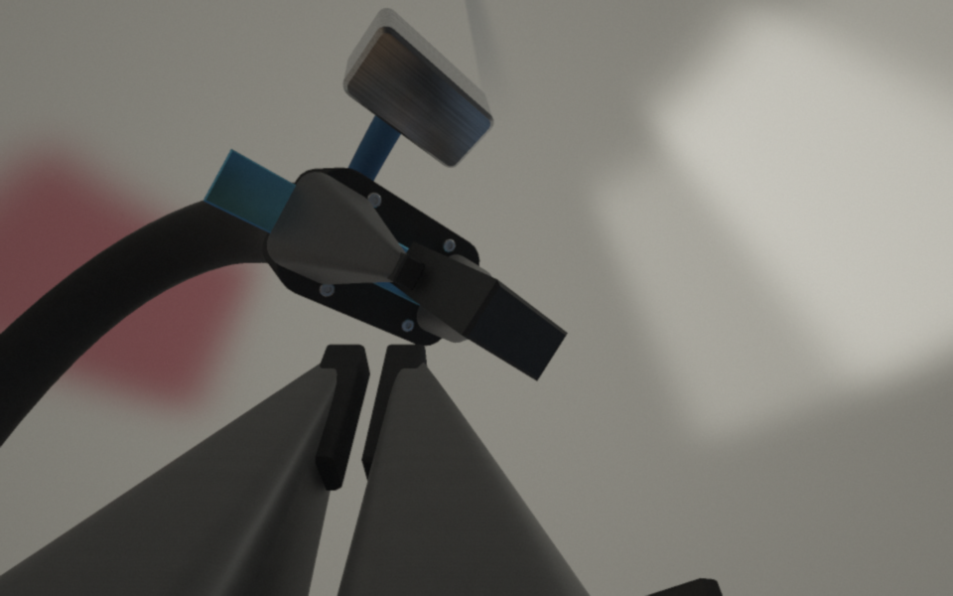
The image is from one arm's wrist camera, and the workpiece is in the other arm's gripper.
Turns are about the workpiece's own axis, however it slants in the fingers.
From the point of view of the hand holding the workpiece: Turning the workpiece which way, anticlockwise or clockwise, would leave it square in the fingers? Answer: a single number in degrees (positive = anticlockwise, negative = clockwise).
-5
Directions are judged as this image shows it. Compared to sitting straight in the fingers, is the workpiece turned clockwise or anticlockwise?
clockwise
